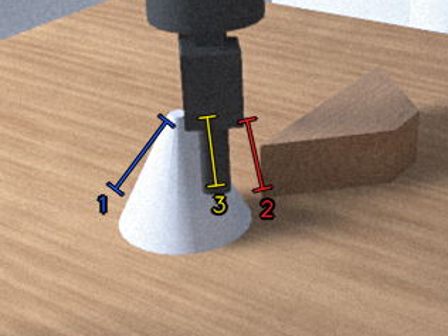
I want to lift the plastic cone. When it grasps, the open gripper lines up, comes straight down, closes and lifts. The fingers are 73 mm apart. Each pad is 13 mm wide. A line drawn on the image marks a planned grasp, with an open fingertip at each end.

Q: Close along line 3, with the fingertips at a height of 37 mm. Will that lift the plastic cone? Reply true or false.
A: false
